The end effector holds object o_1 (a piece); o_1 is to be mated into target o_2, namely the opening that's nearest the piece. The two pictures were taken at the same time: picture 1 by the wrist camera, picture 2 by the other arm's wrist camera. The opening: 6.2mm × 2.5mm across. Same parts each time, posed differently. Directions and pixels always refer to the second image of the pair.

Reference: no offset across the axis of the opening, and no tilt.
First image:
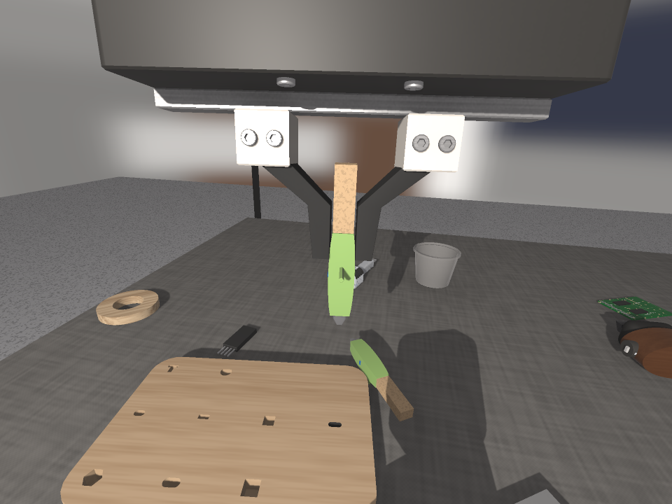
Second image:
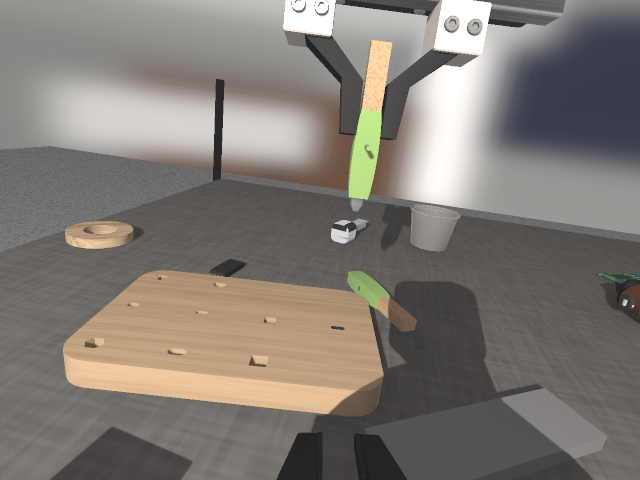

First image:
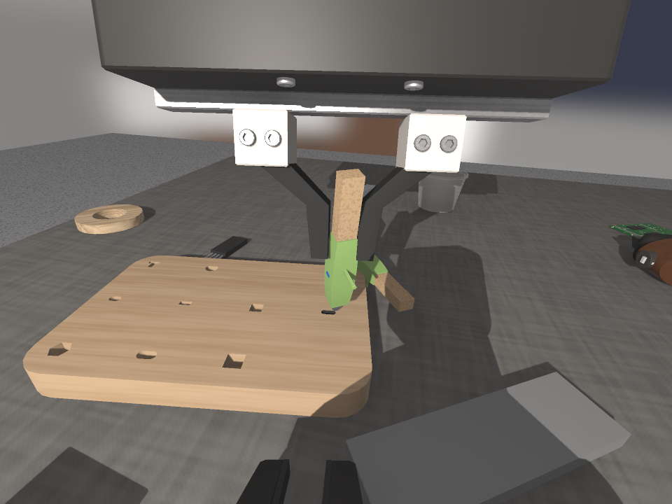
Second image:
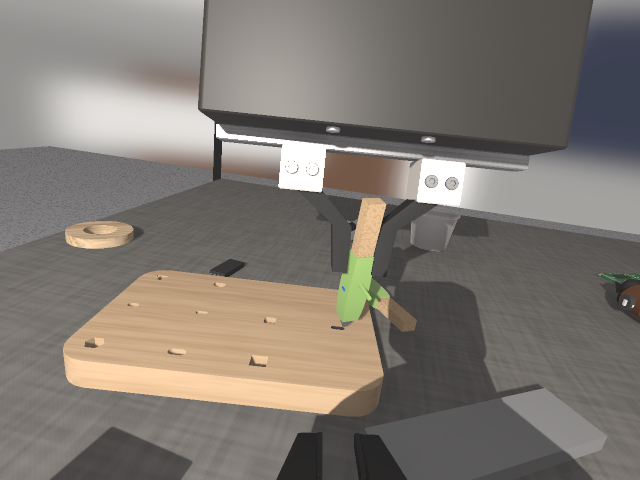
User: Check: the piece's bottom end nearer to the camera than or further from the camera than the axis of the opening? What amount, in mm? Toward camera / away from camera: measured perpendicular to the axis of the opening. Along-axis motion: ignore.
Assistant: 0.6 mm further
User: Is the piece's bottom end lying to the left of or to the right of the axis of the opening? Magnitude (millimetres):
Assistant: 3.1 mm right
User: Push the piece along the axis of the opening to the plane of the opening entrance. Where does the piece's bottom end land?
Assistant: (344, 328)
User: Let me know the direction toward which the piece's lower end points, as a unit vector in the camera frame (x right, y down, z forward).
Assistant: [-0.15, 0.86, 0.49]

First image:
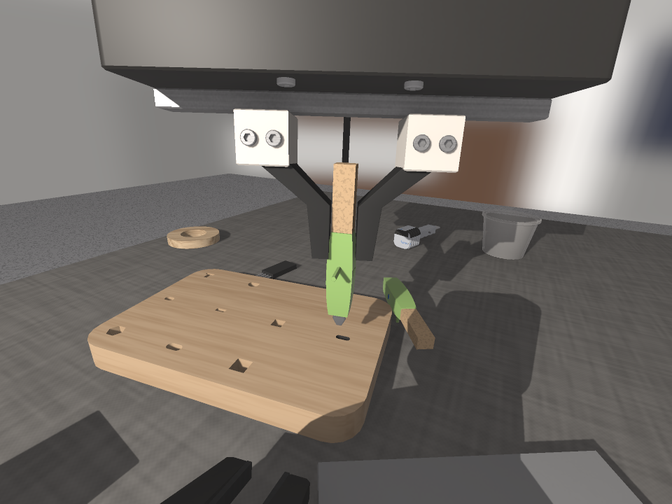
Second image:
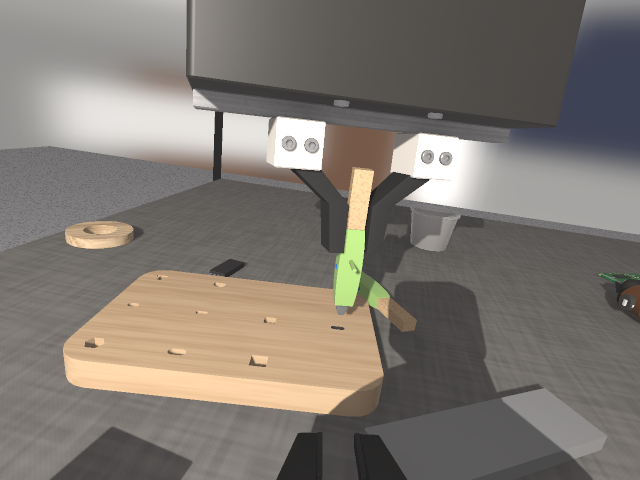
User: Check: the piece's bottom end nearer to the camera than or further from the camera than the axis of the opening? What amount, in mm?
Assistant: 6.6 mm nearer
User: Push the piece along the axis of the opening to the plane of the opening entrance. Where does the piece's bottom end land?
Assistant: (337, 335)
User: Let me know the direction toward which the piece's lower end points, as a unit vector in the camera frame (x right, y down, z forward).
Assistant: [-0.12, 0.94, 0.31]
